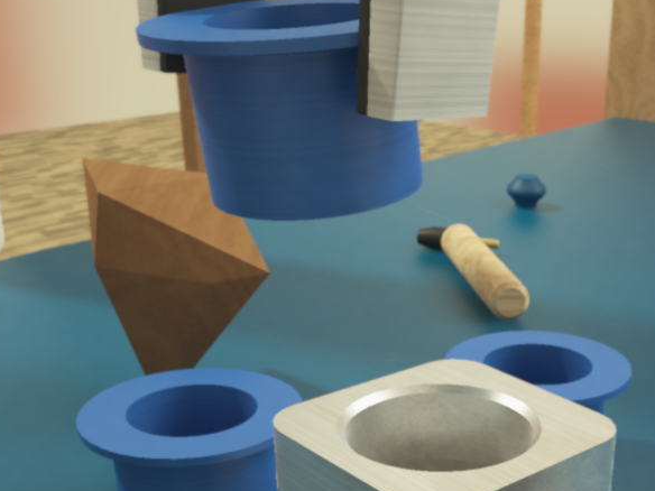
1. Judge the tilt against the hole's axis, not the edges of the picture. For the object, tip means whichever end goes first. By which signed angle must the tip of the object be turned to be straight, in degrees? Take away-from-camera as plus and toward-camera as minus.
-3°
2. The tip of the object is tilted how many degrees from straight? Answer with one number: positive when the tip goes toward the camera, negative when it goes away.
-3°
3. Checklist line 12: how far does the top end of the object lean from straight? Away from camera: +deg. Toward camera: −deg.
-3°
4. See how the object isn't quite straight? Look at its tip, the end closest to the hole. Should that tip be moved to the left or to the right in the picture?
Left
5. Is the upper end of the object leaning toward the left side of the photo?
Yes
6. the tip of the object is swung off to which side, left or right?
right
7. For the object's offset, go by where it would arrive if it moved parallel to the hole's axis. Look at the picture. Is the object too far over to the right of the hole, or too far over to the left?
left
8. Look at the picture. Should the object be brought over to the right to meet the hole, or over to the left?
right
